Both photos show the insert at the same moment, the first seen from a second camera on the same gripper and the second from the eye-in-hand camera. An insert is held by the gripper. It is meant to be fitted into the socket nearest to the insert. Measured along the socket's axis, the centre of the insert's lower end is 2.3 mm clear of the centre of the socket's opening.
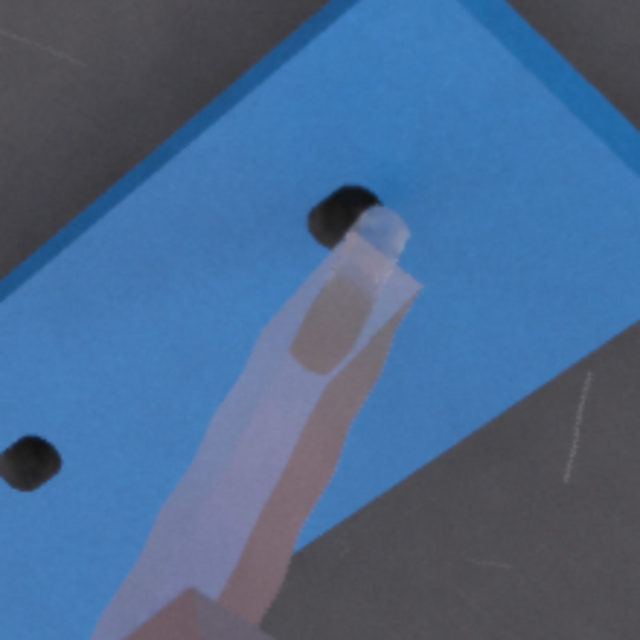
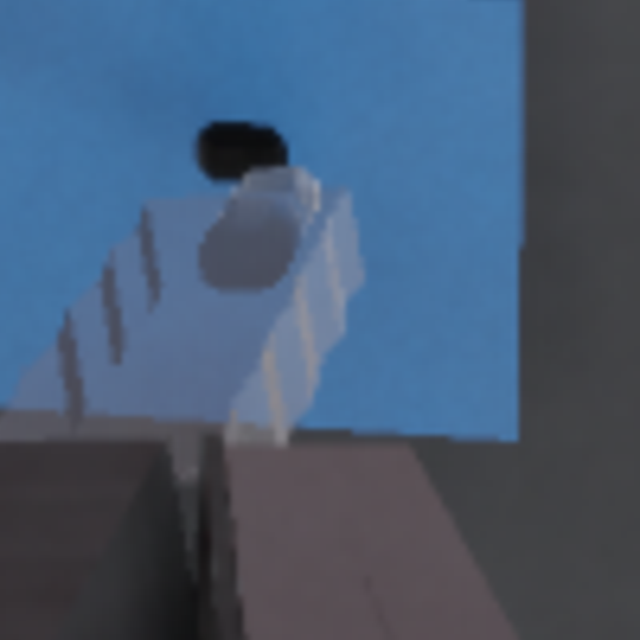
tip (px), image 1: [378, 233]
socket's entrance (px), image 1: [345, 218]
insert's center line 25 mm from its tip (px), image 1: [208, 559]
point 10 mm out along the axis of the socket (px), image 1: [314, 318]
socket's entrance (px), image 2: [241, 153]
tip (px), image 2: [280, 192]
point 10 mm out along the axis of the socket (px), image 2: [237, 232]
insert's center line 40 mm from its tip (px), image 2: [63, 573]
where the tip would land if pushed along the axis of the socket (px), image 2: [280, 175]
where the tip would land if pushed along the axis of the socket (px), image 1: [384, 211]

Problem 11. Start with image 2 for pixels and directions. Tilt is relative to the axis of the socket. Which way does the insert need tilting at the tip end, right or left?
Left

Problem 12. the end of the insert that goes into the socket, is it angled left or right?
right

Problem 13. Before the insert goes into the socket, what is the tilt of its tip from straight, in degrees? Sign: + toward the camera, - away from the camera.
-3°

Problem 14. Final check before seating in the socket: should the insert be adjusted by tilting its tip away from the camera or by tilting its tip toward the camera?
It should be adjusted by tilting its tip 3° toward the camera.

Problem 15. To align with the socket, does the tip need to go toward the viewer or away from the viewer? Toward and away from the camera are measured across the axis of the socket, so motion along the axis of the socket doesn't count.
toward

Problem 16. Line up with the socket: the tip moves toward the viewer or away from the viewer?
toward

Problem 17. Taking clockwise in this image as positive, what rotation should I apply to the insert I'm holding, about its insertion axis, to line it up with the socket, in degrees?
+12°
